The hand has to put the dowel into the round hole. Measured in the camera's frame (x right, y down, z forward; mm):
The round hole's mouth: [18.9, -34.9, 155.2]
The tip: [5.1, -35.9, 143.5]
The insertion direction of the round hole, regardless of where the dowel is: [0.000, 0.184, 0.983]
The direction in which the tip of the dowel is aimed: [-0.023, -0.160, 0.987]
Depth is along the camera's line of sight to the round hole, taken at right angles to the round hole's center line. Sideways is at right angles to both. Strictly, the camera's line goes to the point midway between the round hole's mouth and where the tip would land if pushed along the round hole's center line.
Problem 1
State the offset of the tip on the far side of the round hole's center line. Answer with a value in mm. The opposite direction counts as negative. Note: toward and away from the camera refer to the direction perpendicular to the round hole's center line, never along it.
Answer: -3.8
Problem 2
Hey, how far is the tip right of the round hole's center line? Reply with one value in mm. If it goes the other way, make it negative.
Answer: -13.3
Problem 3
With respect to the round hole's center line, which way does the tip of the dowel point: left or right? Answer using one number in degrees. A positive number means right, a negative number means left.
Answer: -5
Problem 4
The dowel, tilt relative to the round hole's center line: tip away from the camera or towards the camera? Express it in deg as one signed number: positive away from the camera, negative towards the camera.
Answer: +19
